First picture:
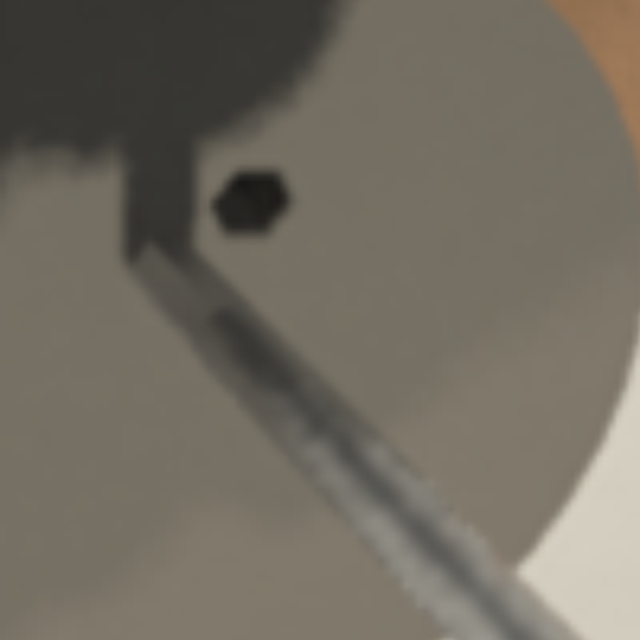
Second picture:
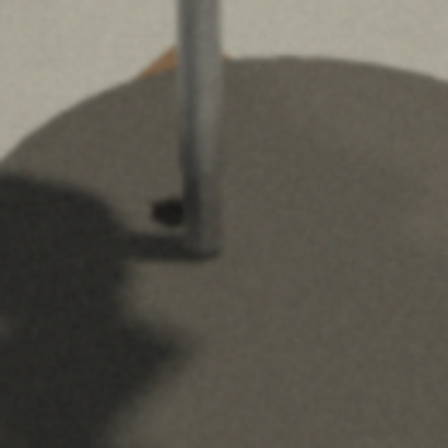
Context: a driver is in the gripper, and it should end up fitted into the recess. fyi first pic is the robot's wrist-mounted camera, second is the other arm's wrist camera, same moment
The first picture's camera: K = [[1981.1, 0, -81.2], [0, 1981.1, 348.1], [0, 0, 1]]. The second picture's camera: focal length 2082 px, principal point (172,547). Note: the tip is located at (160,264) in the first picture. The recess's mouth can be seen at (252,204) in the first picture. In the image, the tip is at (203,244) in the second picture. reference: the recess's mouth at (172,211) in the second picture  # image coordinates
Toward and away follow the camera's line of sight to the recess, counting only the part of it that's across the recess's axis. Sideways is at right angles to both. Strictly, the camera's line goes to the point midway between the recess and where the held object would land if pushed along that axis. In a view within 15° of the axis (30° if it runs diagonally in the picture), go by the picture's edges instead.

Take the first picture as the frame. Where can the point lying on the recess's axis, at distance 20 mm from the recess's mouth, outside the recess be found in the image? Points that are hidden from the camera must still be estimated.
(355,383)
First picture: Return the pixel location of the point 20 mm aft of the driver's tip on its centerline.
(308,421)
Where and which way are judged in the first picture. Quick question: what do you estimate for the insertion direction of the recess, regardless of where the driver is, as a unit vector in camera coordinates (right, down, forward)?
[-0.17, -0.59, 0.79]
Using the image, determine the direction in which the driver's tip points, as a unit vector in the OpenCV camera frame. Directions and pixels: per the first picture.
[-0.34, -0.50, 0.80]
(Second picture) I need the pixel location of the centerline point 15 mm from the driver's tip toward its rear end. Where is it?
(201,127)
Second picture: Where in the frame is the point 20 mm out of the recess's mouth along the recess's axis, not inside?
(179,71)
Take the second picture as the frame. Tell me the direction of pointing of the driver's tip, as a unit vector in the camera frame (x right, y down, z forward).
[0.03, 0.77, 0.63]
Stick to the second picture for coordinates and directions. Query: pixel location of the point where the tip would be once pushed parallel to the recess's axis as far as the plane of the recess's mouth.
(203,248)
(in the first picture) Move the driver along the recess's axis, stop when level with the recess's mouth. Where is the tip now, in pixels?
(158,259)
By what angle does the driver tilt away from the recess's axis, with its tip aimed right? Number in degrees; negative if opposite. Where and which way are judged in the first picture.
-11
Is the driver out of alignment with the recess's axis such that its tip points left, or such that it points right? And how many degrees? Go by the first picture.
11° left
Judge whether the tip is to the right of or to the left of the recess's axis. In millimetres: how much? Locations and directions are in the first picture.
7 mm left
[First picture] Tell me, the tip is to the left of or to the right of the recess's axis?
Left
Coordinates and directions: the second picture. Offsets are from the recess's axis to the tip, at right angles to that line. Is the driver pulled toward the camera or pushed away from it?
pulled
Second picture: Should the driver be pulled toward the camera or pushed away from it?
pushed
